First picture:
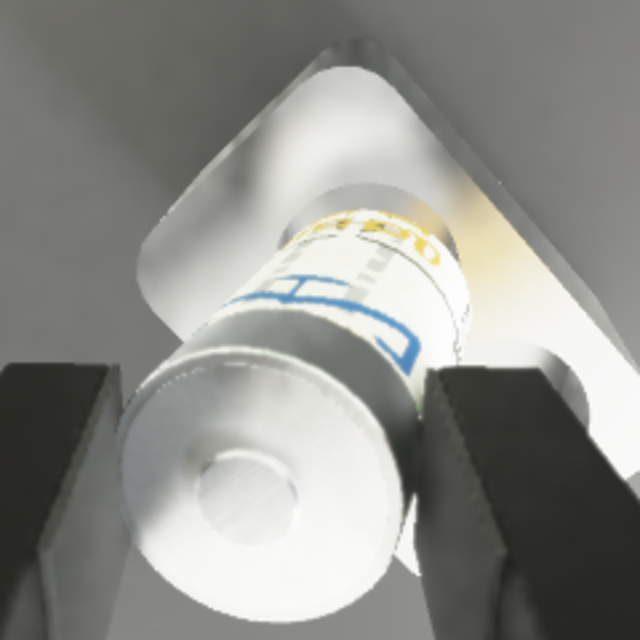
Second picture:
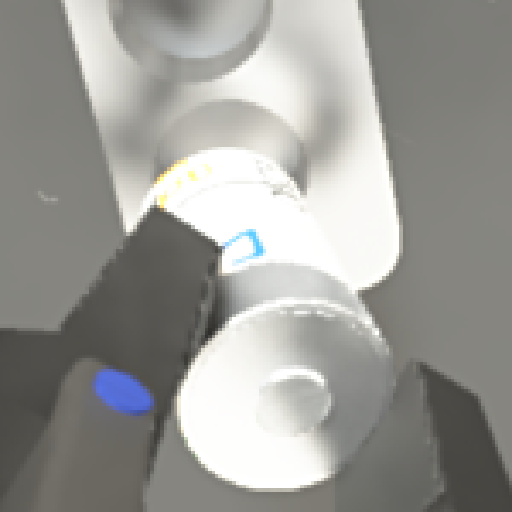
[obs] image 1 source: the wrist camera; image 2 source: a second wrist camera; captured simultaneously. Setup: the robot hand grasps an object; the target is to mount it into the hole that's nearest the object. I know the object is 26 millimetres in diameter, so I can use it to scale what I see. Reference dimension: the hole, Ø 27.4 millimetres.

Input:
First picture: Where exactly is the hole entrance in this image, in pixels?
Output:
[365, 277]

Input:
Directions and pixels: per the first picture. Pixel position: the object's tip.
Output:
[366, 312]

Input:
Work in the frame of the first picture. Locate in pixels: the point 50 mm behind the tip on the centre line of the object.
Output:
[250, 495]

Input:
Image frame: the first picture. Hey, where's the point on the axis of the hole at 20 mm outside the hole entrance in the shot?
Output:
[362, 321]

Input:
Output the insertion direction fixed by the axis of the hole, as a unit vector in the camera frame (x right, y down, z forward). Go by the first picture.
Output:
[0.10, -0.43, 0.90]

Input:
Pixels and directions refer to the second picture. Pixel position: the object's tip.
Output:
[222, 228]

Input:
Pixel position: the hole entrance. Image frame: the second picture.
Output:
[231, 176]

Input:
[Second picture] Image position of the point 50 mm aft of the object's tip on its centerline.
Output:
[290, 399]

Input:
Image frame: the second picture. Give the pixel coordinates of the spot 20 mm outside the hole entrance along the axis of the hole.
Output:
[232, 212]

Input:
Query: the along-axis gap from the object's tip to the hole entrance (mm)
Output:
23.0 mm

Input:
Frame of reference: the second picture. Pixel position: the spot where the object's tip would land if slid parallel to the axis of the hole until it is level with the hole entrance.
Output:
[222, 184]

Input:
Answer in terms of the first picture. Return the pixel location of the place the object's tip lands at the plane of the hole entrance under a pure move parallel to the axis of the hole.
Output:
[369, 263]

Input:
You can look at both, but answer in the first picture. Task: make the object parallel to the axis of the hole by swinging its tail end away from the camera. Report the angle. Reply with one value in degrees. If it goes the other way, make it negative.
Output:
-1
